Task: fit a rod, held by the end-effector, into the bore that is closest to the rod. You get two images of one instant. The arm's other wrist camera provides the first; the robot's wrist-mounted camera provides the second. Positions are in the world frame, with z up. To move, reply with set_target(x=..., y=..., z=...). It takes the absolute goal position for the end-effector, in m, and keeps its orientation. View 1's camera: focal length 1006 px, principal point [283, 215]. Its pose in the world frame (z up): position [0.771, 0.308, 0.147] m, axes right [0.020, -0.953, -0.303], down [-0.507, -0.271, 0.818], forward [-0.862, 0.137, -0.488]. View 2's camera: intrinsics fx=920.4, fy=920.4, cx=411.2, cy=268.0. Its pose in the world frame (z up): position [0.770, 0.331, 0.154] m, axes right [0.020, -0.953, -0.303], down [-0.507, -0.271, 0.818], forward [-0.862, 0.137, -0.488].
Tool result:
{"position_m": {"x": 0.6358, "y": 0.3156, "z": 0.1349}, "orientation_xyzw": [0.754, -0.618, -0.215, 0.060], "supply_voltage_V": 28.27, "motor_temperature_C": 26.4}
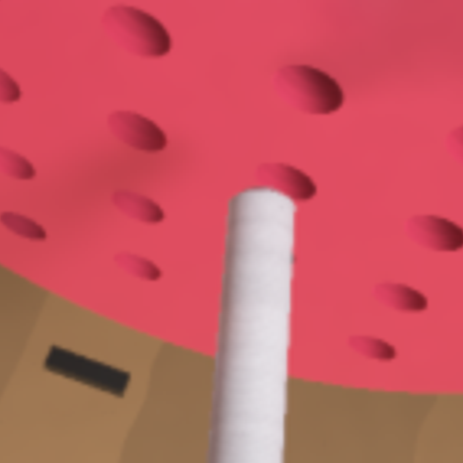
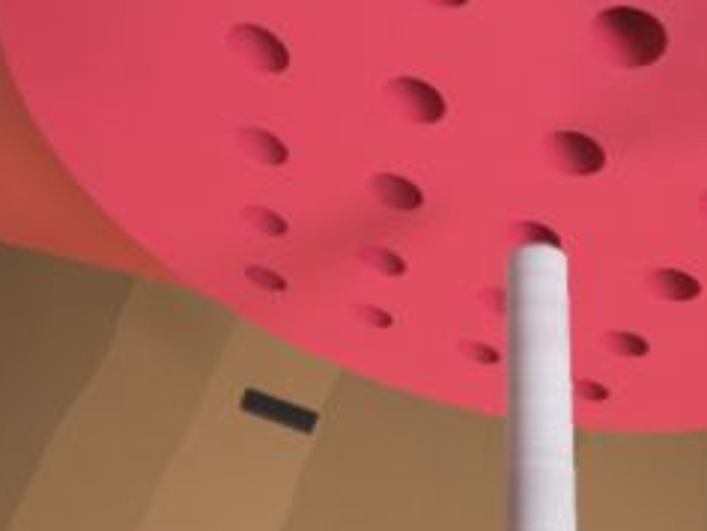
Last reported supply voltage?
28.27 V
